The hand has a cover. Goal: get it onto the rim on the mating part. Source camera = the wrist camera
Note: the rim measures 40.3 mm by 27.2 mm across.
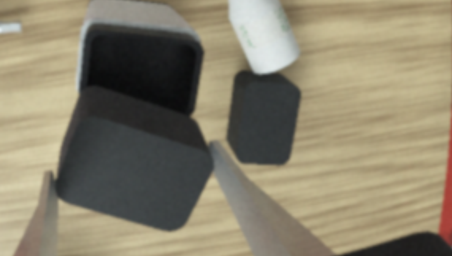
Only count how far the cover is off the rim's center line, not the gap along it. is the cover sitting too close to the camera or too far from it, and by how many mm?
too far from the camera, 20.9 mm
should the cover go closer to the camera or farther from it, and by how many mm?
closer to the camera, 20.9 mm
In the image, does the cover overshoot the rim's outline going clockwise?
Yes.
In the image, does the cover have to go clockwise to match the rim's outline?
No.
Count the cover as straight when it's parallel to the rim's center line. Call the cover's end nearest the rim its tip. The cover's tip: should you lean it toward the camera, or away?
away
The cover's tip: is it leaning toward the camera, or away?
toward
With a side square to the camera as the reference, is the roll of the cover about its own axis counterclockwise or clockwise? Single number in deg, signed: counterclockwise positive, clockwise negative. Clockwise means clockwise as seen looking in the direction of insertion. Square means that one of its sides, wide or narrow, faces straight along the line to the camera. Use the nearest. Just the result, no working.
-27
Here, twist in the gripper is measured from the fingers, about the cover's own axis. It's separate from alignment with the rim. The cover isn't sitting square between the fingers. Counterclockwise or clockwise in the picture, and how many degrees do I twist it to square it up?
Counterclockwise, 29°
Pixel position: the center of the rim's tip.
[141, 74]
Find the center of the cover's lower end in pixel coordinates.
[129, 140]
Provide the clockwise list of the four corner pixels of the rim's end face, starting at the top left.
[84, 28], [206, 42], [193, 120], [77, 107]
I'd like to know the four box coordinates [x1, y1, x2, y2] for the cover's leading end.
[55, 81, 205, 194]
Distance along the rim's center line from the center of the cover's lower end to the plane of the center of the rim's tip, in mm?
Hard to tell when looking along the axis: probably 0 to 10 mm. A side view would settle it.
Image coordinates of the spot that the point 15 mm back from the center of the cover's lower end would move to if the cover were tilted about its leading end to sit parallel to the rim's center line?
[131, 158]
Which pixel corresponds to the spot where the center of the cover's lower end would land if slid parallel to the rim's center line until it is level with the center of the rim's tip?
[129, 136]
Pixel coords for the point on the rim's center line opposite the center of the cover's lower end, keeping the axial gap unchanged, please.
[141, 78]
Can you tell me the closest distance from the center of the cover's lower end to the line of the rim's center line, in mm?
22.2
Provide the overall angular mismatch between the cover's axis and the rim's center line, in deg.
5
